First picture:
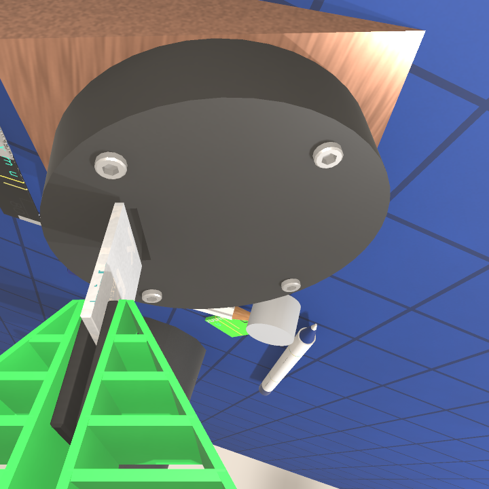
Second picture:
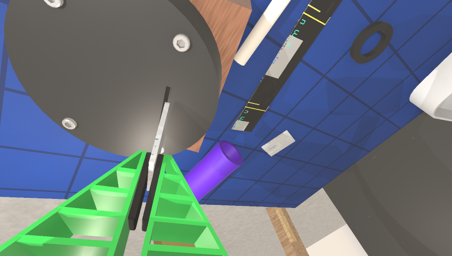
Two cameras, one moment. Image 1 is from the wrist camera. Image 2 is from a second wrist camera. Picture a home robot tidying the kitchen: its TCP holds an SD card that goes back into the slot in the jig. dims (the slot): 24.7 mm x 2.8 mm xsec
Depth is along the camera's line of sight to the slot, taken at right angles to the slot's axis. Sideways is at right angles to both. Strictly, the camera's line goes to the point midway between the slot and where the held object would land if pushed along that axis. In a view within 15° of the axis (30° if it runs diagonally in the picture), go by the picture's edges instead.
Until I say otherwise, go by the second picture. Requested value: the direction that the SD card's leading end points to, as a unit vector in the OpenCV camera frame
[0.00, -0.74, 0.67]
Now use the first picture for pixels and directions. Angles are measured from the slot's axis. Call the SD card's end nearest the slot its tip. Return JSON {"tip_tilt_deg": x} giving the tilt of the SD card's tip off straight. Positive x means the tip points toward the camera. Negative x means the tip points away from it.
{"tip_tilt_deg": -7}
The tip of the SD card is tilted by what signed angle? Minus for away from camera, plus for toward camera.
-7°
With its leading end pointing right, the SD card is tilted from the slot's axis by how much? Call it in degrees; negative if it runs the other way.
8
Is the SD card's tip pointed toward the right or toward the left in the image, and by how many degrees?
Toward the right, 8°
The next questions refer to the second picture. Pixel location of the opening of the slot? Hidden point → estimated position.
(165, 107)
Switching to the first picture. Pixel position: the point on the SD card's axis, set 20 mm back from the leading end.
(113, 300)
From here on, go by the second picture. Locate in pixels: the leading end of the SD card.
(165, 119)
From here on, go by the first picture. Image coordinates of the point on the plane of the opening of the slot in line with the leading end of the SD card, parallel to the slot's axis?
(130, 227)
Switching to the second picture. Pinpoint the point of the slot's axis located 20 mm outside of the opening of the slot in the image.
(151, 134)
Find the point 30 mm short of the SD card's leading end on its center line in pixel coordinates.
(151, 173)
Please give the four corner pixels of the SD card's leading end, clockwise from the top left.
(165, 101), (169, 102), (165, 134), (161, 133)
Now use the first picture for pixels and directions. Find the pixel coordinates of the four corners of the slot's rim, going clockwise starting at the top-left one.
(125, 208), (136, 208), (151, 259), (141, 260)
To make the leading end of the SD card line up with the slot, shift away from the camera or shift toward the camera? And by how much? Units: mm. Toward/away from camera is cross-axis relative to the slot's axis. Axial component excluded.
Away, 4 mm
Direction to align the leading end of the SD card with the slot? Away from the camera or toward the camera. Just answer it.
Away
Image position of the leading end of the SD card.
(129, 236)
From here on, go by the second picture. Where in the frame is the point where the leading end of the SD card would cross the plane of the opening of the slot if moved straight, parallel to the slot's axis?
(166, 116)
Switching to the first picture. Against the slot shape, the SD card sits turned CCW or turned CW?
CCW
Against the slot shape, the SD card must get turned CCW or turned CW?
CW
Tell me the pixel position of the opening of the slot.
(139, 236)
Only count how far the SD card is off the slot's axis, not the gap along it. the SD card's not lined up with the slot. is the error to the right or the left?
to the left
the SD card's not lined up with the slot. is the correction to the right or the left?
to the right
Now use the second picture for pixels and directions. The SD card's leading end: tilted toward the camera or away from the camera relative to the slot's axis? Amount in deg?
Toward, 7°
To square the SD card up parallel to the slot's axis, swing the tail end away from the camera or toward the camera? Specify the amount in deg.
Toward, 7°
